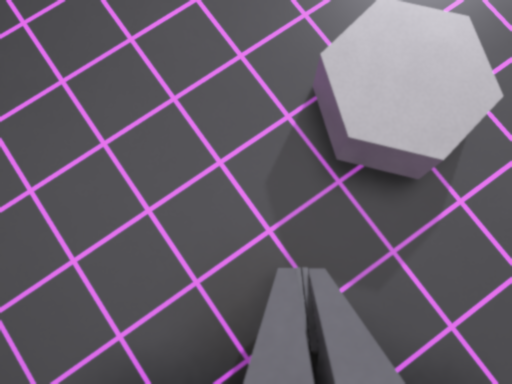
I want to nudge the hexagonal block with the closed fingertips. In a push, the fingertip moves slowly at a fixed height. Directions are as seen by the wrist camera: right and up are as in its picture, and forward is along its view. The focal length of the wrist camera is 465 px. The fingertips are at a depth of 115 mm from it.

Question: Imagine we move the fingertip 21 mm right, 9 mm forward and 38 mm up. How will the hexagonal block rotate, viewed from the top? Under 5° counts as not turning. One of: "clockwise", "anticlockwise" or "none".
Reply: none

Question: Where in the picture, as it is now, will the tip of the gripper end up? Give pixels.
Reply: (375, 134)

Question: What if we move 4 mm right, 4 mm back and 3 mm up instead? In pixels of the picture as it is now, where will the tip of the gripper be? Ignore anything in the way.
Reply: (319, 275)

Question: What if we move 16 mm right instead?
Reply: (364, 284)

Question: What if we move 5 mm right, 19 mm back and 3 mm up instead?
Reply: (331, 285)
